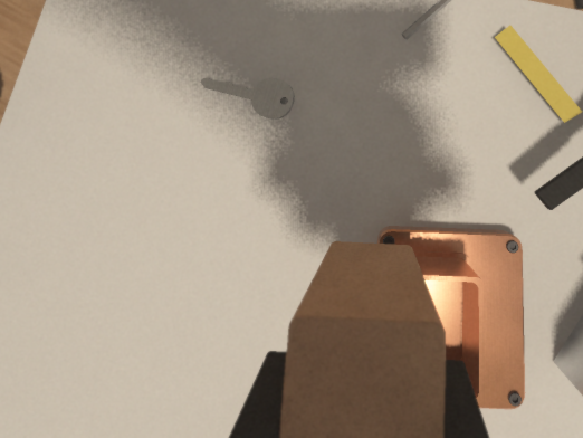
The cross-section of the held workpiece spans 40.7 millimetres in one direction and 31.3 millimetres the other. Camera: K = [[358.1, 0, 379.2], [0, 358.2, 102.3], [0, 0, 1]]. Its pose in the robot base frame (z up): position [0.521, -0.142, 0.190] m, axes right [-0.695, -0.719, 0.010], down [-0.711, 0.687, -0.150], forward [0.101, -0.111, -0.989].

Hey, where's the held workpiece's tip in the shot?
[368, 301]
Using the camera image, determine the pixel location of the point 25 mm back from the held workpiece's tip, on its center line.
[367, 334]
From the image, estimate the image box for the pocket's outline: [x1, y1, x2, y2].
[392, 279, 479, 400]
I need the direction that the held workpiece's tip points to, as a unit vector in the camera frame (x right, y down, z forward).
[-0.01, 0.15, 0.99]
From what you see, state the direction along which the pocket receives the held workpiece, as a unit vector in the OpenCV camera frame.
[-0.01, 0.15, 0.99]
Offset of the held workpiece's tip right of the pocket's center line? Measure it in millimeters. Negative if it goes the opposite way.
-22.8
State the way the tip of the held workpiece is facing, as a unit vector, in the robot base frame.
[0.00, 0.00, -1.00]
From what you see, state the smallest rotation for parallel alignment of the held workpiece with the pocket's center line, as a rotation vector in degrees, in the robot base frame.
[0, 0, 0]
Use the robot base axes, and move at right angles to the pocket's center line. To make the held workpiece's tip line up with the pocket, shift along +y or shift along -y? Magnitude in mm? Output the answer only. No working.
6.8 mm -y
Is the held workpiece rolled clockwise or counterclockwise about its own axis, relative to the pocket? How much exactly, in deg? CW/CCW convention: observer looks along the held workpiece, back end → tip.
1° clockwise
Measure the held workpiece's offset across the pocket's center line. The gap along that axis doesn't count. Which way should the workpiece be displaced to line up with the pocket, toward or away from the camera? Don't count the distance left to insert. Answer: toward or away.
away
